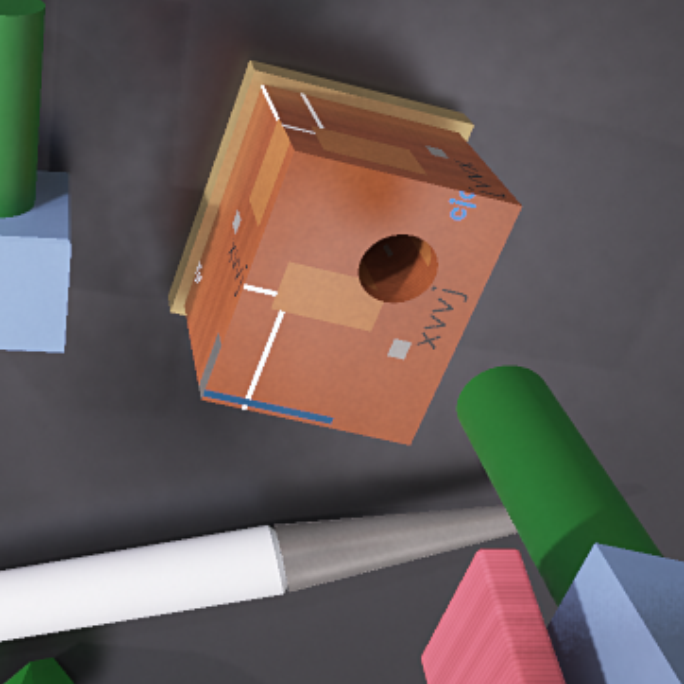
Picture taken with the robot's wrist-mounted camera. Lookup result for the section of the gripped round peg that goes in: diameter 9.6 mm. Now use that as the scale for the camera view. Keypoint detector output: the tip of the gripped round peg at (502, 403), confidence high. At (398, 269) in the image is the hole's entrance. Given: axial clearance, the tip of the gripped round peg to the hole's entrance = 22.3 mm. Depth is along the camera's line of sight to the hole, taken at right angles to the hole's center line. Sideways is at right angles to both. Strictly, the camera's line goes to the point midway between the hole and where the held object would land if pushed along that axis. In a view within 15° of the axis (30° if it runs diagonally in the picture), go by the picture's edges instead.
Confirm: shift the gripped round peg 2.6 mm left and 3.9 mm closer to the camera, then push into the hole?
Yes. It's already straight, so go ahead.
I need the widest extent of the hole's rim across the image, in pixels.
81 px
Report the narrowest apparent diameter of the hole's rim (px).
67 px
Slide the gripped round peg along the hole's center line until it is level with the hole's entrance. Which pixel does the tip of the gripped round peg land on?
(430, 282)
